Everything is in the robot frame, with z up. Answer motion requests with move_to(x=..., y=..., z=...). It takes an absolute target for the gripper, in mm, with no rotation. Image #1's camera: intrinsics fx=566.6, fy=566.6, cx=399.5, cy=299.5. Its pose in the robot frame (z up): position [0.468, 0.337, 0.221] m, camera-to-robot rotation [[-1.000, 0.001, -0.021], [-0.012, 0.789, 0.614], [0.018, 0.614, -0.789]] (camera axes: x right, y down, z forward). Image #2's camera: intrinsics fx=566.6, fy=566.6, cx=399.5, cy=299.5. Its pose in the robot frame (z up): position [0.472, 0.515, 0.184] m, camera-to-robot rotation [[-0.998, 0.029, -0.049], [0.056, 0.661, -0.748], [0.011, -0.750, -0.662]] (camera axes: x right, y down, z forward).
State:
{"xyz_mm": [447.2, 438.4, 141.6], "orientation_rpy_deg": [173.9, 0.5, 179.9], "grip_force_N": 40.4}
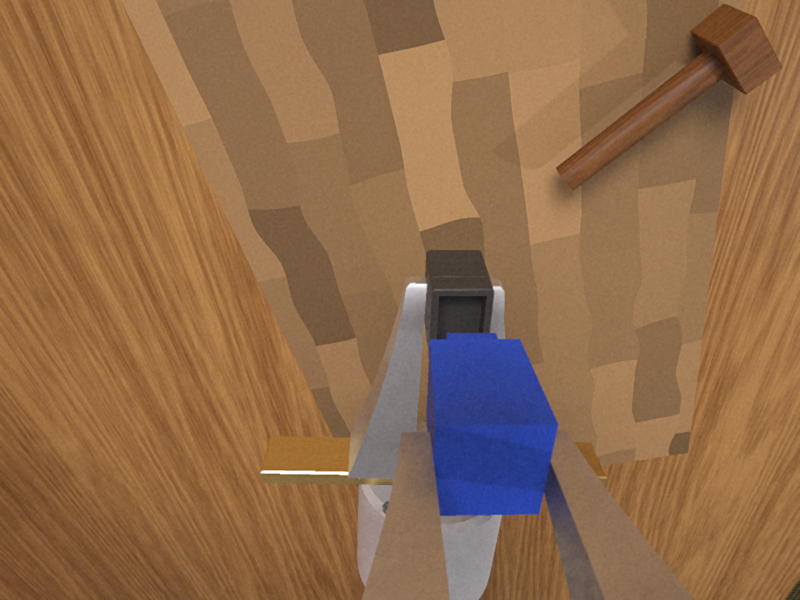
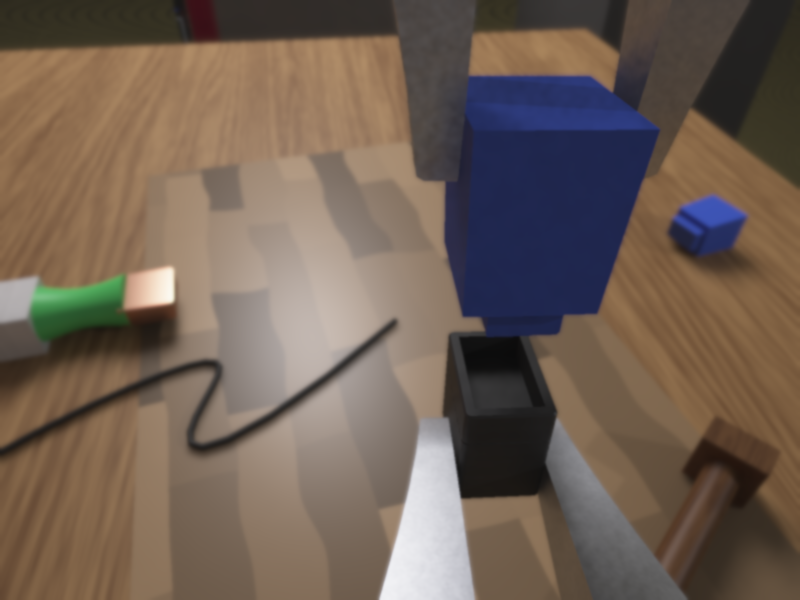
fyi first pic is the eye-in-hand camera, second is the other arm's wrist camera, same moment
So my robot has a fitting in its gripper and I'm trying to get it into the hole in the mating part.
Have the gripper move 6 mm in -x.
move_to(x=441.2, y=438.4, z=141.6)
